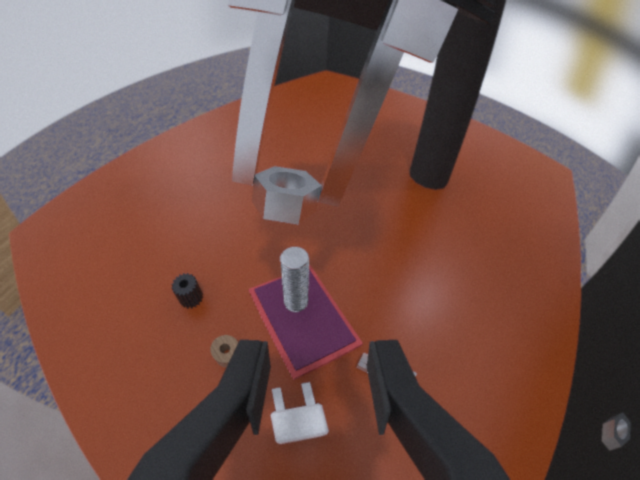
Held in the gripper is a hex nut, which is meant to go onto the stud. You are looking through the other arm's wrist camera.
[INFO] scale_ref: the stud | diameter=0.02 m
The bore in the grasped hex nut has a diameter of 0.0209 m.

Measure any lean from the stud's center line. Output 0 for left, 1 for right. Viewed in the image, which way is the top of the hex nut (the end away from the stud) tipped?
1
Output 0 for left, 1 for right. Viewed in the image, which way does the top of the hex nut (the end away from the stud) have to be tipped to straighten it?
0
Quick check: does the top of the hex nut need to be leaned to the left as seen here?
Yes.
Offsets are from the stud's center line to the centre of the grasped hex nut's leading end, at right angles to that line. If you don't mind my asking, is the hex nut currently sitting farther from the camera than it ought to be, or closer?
closer
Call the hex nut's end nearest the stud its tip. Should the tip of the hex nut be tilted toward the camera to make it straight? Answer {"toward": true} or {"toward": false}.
{"toward": false}
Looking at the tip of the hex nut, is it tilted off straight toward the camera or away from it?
Toward
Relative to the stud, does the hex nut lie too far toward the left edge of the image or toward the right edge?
It lies too far toward the left edge.
